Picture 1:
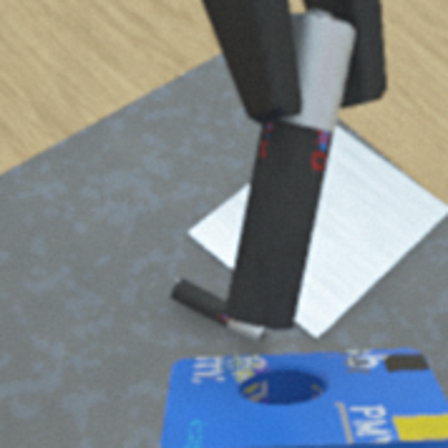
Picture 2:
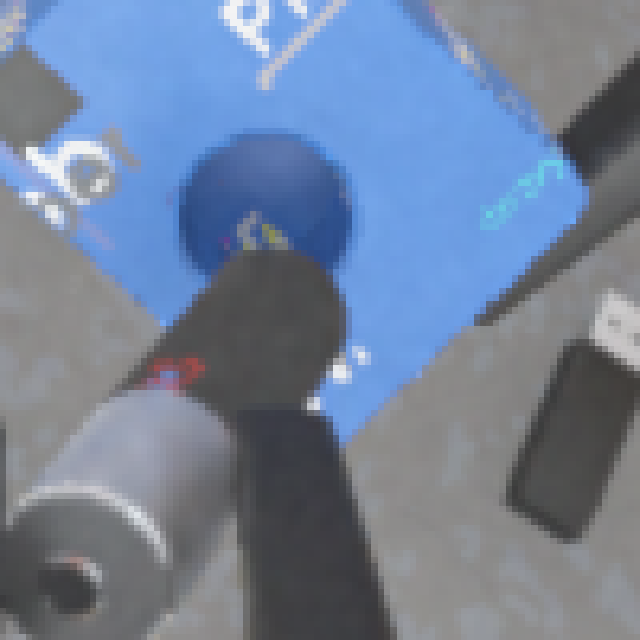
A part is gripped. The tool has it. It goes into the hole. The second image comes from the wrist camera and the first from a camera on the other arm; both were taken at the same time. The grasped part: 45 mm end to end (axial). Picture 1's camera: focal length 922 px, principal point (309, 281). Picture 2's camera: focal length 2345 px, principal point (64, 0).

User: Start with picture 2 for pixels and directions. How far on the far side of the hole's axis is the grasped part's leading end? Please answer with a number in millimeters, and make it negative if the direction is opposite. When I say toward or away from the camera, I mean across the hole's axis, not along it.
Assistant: 4.2
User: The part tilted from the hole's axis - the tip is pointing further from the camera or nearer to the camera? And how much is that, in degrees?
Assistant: Further, 4°
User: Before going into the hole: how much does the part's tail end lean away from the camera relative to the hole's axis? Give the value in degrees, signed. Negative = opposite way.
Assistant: -4
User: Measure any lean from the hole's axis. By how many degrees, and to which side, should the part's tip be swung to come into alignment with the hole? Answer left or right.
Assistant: 18 degrees, left
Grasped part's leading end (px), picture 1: (258, 323)
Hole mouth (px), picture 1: (282, 383)
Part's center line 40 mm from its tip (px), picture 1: (313, 49)
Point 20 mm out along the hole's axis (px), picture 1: (279, 252)
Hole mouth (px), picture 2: (266, 221)
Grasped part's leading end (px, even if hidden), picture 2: (277, 315)
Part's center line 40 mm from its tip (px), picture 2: (102, 548)
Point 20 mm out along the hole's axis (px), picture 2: (287, 314)
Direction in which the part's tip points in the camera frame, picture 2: [0.33, -0.20, 0.92]
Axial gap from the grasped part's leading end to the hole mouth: 8.5 mm
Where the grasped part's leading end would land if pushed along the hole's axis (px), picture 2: (269, 276)
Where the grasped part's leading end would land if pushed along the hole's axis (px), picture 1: (260, 376)
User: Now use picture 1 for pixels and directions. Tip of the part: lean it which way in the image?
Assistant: Right
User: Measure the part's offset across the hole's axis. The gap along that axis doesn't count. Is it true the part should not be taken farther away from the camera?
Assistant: Yes
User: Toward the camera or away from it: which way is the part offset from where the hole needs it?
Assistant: Away
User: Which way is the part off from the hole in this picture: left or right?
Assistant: left
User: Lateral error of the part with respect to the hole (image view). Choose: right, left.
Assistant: Left
